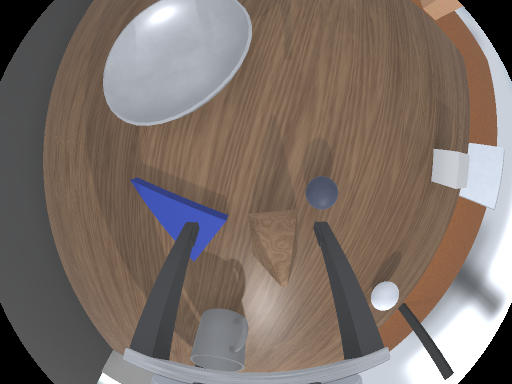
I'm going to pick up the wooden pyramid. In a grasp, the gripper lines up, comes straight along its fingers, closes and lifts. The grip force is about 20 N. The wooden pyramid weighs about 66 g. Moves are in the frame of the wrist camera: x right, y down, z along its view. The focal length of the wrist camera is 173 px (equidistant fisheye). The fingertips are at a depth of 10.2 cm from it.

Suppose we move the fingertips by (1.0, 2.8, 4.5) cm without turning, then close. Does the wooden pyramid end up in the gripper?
No.
